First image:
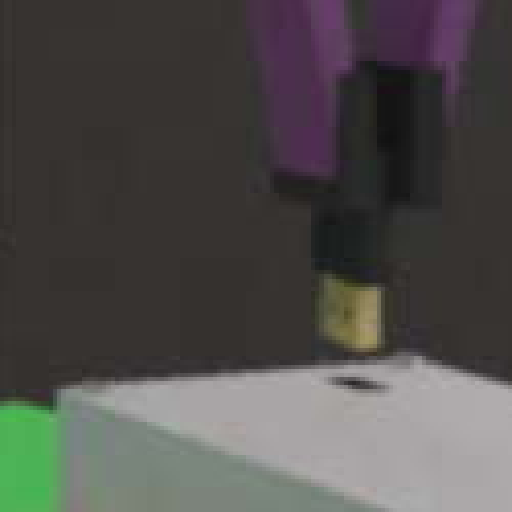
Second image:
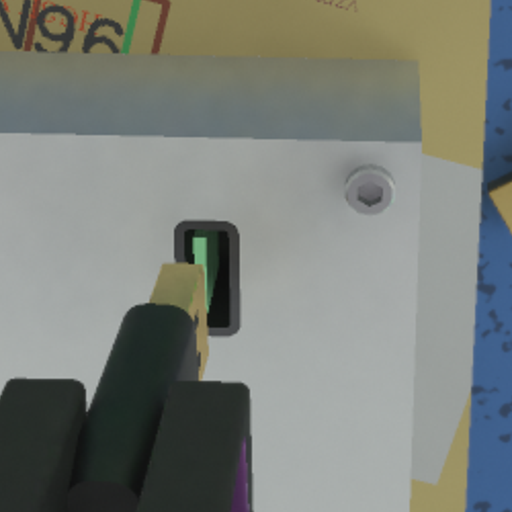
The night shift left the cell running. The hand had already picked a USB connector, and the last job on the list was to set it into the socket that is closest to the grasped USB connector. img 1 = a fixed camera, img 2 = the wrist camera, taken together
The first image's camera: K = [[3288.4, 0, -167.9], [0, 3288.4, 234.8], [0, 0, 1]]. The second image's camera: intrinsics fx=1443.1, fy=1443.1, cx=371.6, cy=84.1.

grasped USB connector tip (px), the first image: [349, 341]
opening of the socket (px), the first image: [357, 384]
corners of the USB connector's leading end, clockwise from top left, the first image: [321, 335], [342, 332], [378, 347], [357, 350]
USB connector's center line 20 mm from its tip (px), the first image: [352, 232]
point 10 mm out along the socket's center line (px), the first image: [358, 329]
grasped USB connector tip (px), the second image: [186, 309]
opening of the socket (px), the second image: [207, 279]
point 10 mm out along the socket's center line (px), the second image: [196, 325]
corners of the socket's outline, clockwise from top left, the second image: [183, 229], [228, 230], [230, 327], [187, 326]
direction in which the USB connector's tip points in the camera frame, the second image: [0.07, -0.44, 0.90]
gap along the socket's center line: 8 mm
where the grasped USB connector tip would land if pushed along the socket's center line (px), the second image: [195, 274]
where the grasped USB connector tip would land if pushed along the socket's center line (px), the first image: [348, 384]

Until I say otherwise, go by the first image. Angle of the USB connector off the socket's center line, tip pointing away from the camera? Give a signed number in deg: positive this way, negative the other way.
+6

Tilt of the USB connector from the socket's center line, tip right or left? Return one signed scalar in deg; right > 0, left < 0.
0

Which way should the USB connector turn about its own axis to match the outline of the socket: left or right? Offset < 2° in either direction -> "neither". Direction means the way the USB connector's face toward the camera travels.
neither

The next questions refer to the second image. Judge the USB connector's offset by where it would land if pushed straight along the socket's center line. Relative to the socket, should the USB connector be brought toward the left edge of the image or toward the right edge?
It should be brought toward the right edge.

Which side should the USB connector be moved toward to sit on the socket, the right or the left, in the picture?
right
